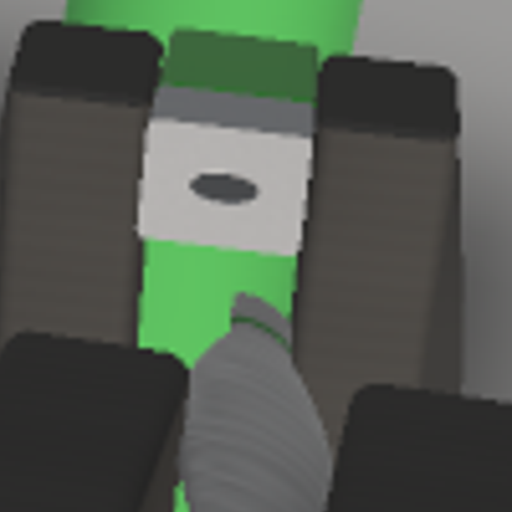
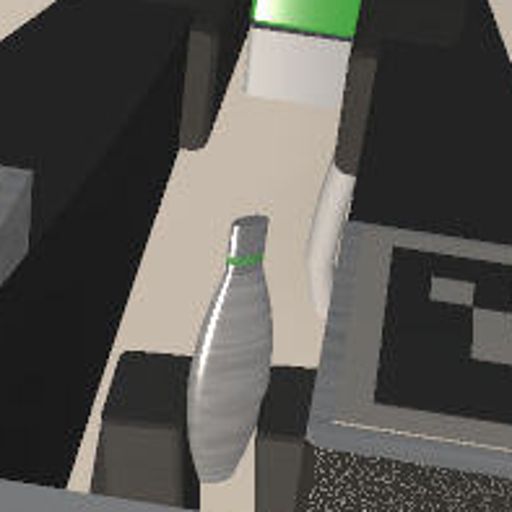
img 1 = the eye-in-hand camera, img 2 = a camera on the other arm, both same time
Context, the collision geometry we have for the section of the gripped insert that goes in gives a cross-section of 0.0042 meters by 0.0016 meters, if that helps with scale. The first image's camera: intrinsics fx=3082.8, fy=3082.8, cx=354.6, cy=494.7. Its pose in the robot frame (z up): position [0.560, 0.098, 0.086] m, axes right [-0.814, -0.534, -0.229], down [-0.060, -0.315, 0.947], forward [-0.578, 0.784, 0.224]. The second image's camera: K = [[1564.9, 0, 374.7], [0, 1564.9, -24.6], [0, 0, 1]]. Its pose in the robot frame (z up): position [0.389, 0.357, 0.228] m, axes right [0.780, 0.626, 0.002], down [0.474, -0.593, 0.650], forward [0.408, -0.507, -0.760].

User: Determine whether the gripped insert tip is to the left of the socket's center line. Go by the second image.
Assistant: yes
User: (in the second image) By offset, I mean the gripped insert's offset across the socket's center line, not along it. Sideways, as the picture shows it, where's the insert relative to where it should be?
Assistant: Too far left
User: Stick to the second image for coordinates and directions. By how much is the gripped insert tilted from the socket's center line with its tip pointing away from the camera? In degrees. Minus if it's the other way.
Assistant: -2
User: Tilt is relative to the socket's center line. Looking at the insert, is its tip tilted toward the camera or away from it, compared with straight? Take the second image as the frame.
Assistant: toward
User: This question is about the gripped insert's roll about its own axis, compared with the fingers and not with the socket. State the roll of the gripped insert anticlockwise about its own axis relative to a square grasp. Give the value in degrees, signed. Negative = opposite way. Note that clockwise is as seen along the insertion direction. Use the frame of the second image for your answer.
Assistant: -28
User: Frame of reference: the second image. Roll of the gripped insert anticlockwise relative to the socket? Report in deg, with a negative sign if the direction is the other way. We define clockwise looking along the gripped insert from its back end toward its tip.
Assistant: -28
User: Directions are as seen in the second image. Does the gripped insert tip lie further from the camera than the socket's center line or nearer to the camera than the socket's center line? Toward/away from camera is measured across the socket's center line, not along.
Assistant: nearer
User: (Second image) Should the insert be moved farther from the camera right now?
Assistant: Yes
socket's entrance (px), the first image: (224,188)
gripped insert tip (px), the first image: (262,313)
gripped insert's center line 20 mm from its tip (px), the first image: (257,432)
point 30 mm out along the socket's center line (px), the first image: (198,351)
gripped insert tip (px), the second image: (250,220)
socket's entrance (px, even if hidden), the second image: (300,79)
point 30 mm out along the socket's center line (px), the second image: (273,299)
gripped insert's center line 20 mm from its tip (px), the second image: (232,353)
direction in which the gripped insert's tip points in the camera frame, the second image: [0.14, -0.84, -0.53]
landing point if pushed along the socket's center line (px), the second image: (265,84)
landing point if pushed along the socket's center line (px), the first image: (272,220)
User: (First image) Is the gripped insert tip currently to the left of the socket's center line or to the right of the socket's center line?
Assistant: right
